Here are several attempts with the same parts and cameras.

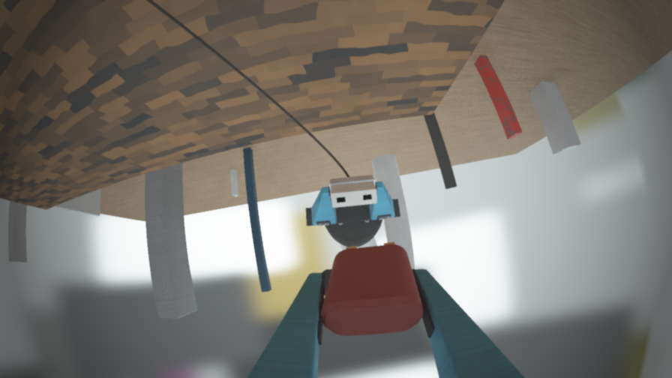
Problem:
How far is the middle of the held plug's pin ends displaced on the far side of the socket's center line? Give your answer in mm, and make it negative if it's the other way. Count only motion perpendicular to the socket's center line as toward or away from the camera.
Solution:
-3.8

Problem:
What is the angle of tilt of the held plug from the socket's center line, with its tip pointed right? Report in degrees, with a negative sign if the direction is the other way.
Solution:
+5

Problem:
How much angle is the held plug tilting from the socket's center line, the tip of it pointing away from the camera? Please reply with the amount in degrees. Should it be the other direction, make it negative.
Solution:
+13
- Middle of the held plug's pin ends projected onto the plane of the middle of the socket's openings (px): (359, 193)
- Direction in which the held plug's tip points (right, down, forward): [0.09, -0.24, 0.97]

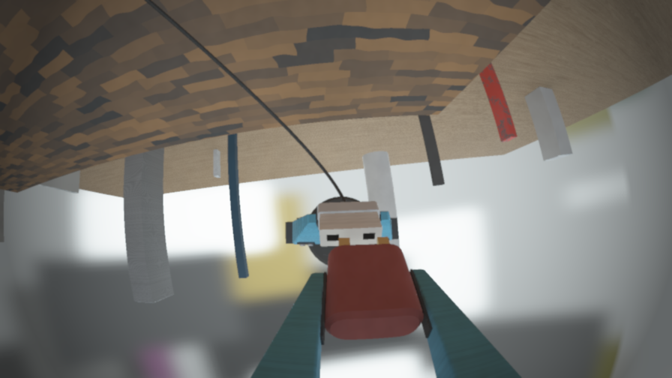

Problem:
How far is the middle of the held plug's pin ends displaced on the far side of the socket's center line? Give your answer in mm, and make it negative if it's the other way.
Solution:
-2.8

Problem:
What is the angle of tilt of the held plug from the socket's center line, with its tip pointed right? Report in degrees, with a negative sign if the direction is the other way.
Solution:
+2

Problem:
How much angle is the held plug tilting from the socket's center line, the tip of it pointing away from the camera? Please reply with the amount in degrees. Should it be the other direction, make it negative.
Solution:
+6
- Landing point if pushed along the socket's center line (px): (361, 231)
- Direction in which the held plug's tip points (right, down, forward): [-0.01, -0.40, 0.92]

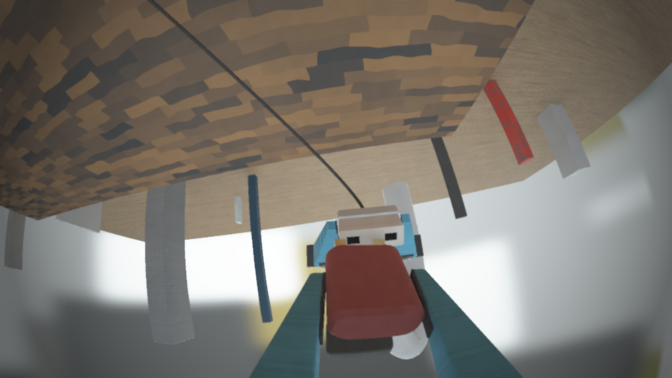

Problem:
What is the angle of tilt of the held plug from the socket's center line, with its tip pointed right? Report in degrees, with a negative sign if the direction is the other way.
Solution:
-3

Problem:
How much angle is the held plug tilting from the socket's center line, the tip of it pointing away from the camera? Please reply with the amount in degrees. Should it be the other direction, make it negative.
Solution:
-4
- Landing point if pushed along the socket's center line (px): (358, 240)
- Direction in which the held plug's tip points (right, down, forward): [-0.06, -0.37, 0.93]

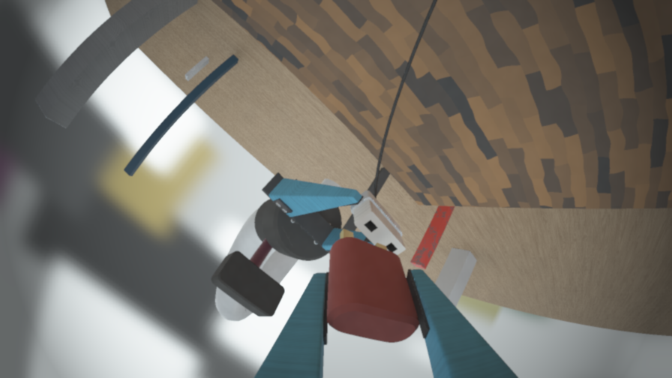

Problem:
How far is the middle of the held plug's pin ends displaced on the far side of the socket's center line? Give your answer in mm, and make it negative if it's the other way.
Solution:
-6.9

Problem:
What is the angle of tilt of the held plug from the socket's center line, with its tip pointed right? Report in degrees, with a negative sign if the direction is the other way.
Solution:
0

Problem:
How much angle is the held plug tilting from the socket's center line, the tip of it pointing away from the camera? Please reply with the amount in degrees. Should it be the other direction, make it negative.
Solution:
0
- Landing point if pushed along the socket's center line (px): (362, 232)
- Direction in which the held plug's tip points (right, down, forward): [-0.01, -0.40, 0.92]

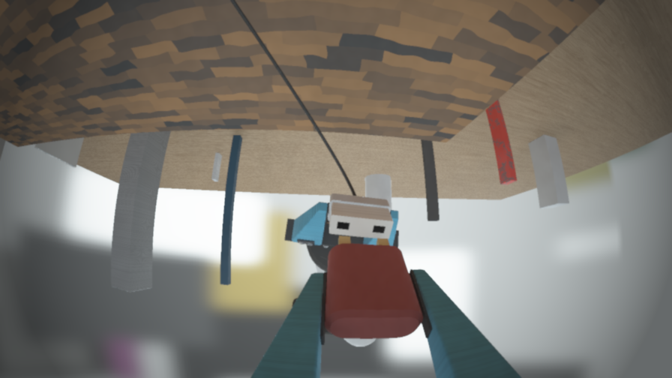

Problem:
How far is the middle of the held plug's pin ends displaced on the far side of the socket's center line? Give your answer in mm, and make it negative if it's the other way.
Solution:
+2.2

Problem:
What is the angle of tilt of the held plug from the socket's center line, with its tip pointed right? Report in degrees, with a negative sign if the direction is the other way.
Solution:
0

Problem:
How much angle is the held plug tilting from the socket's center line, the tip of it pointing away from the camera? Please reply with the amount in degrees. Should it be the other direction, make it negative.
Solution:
0
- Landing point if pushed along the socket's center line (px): (361, 230)
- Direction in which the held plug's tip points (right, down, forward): [-0.01, -0.40, 0.92]

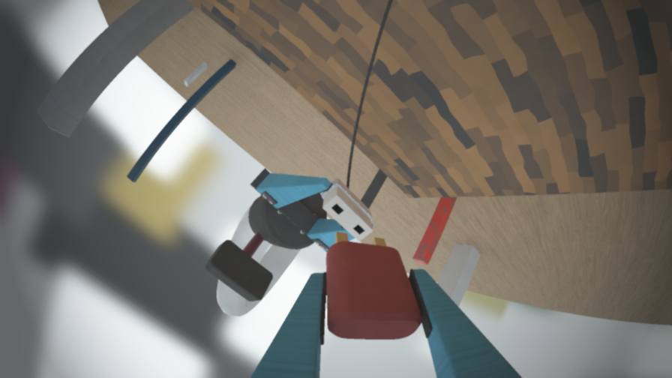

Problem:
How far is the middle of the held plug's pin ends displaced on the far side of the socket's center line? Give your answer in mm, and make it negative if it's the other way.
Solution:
-4.5

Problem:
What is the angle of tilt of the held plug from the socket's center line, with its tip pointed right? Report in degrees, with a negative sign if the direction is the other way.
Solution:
-2

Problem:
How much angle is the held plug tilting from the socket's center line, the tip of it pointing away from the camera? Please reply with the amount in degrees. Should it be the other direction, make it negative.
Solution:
-3
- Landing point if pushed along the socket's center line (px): (356, 213)
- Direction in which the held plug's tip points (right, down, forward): [-0.06, -0.44, 0.89]

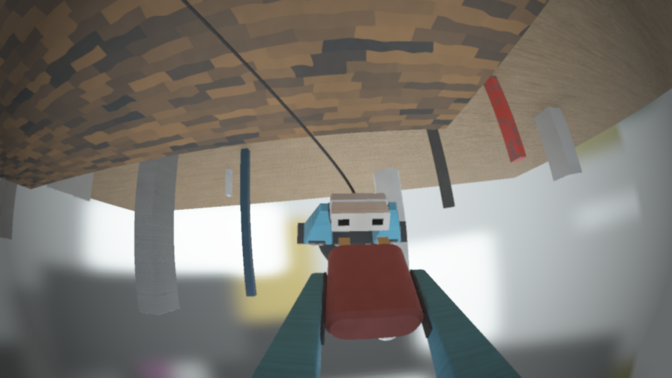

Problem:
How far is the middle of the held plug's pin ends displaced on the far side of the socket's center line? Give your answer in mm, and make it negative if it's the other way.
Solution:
0.0

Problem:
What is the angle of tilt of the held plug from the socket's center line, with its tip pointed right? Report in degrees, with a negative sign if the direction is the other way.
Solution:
0

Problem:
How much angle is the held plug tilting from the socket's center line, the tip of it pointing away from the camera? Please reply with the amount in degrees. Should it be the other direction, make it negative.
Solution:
0
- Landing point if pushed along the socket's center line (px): (360, 222)
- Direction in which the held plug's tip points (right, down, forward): [-0.01, -0.40, 0.92]

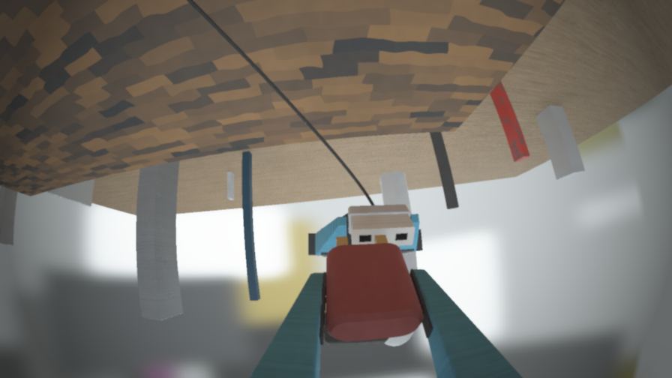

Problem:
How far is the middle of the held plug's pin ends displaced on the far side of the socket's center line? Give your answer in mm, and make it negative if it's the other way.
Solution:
-6.0

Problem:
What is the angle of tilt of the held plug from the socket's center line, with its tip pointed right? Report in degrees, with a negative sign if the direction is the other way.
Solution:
-1

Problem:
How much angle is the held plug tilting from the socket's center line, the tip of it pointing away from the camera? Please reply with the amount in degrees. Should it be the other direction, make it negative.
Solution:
-3
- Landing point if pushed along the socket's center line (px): (360, 234)
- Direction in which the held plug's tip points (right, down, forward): [-0.04, -0.43, 0.90]
